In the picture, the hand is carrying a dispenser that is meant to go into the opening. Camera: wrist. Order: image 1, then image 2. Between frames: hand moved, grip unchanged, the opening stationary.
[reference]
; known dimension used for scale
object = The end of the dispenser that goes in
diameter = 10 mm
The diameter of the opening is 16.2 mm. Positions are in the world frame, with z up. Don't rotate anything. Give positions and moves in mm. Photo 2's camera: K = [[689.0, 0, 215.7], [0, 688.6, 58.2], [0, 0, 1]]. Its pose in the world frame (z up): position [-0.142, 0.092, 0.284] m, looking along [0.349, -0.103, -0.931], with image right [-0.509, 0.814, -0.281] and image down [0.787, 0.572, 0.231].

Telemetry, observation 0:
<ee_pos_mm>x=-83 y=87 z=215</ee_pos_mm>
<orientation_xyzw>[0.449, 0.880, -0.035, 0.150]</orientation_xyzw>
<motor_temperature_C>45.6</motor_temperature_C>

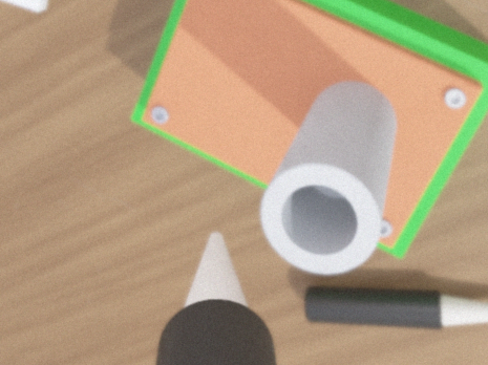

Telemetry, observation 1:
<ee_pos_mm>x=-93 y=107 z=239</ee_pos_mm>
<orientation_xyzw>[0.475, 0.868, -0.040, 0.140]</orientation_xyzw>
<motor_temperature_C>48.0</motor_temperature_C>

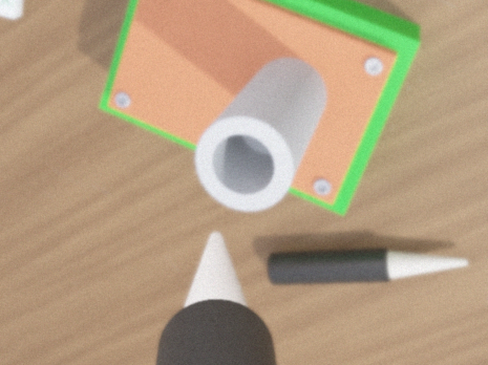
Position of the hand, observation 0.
x=-83 y=87 z=215

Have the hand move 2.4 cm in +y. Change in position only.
x=0 y=24 z=0
